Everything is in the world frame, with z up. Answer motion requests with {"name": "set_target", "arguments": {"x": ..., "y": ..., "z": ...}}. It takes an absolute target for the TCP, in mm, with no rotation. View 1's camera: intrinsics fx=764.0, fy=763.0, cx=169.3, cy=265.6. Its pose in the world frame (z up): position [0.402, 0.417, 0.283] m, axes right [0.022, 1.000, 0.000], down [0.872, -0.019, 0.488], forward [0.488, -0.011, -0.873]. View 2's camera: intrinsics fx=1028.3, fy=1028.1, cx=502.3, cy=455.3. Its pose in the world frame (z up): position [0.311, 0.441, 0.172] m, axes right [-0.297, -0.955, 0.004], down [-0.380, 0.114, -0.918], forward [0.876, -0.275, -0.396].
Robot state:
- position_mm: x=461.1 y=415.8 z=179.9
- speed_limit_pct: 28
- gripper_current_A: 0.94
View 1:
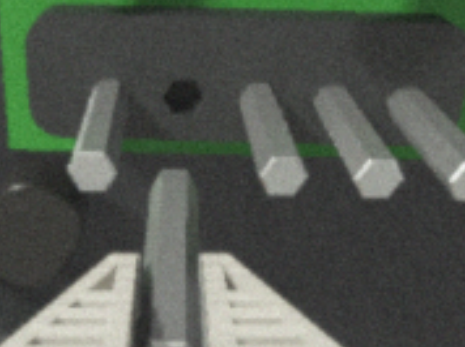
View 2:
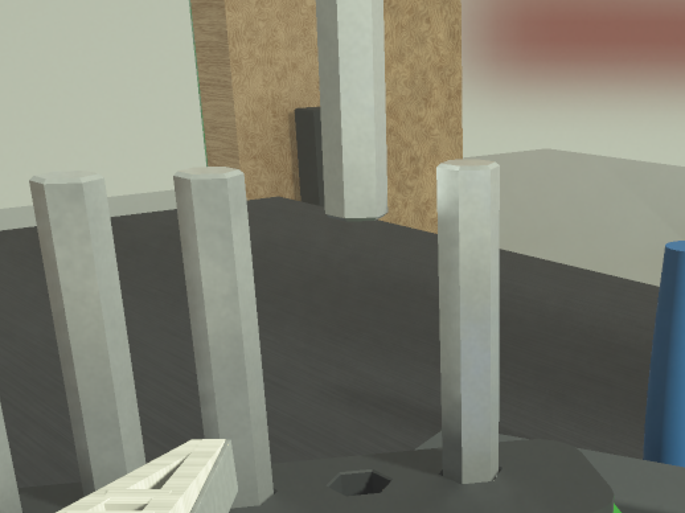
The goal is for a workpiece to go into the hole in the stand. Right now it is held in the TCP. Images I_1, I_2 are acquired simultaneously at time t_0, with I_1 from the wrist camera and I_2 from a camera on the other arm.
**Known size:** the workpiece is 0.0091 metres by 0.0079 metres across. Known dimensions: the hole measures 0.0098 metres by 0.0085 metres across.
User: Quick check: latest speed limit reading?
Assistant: 28%
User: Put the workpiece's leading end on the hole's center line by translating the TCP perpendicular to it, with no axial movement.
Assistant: {"name": "set_target", "arguments": {"x": 455.3, "y": 418.4, "z": 179.9}}
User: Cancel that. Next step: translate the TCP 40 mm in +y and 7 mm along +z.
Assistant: {"name": "set_target", "arguments": {"x": 461.1, "y": 455.8, "z": 186.9}}
